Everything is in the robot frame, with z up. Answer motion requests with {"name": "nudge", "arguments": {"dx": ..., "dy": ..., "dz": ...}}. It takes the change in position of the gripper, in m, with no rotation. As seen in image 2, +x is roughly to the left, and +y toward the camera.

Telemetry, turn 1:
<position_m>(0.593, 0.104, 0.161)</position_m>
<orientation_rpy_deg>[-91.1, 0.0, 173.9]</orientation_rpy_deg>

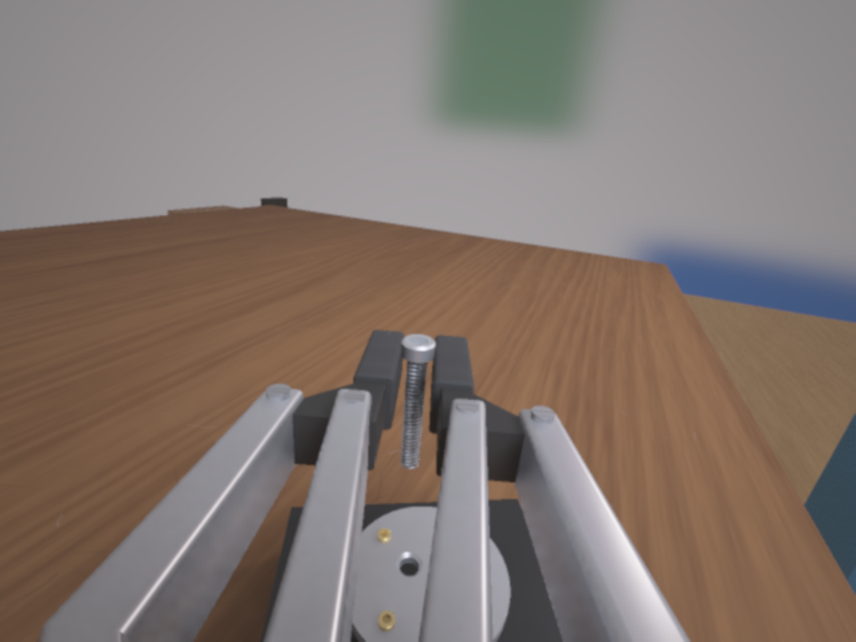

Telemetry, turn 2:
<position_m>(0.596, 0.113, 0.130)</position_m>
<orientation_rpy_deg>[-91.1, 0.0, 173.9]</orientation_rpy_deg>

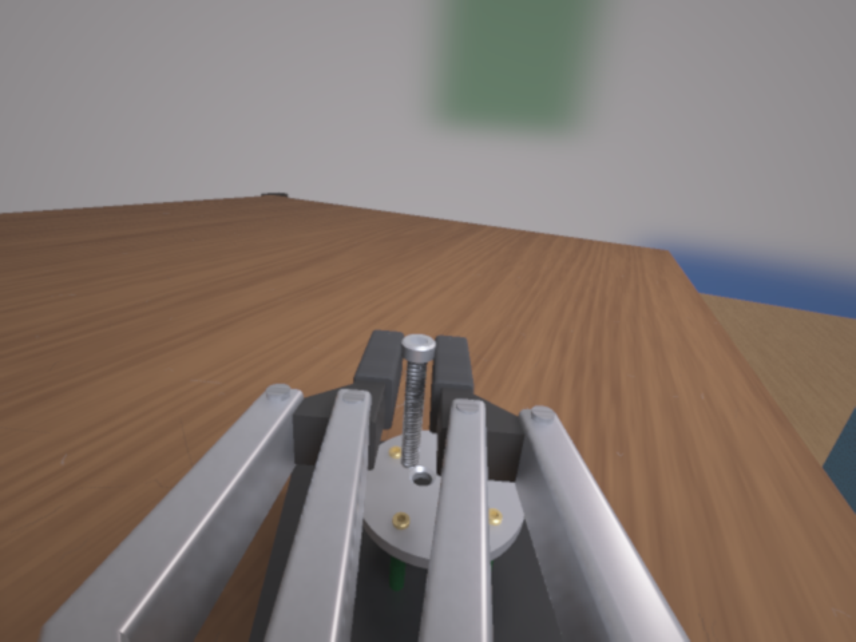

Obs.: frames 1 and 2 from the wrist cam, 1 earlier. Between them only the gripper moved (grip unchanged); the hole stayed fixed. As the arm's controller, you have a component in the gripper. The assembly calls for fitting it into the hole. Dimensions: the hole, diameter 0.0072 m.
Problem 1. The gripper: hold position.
{"name": "nudge", "arguments": {"dx": 0.000, "dy": 0.000, "dz": 0.000}}
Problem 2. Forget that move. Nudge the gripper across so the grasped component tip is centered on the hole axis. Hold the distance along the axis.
{"name": "nudge", "arguments": {"dx": -0.006, "dy": -0.009, "dz": 0.000}}
